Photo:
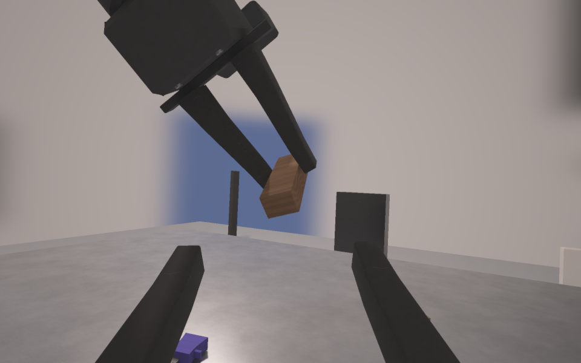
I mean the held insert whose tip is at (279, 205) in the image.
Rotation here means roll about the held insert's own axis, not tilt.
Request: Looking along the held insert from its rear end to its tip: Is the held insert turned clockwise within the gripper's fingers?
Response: no
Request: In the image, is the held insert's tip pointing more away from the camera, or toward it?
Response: toward
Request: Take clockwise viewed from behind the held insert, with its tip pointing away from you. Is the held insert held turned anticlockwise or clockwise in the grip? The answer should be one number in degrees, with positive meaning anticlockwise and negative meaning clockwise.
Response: 15
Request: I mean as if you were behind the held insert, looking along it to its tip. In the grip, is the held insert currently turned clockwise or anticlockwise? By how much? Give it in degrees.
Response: 15° anticlockwise
